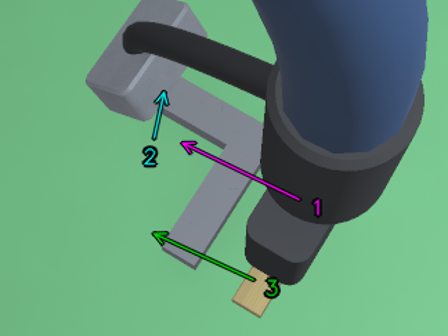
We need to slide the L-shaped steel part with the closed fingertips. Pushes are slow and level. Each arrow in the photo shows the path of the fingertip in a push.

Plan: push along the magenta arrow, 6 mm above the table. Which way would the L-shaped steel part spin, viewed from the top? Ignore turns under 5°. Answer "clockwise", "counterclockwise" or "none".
none
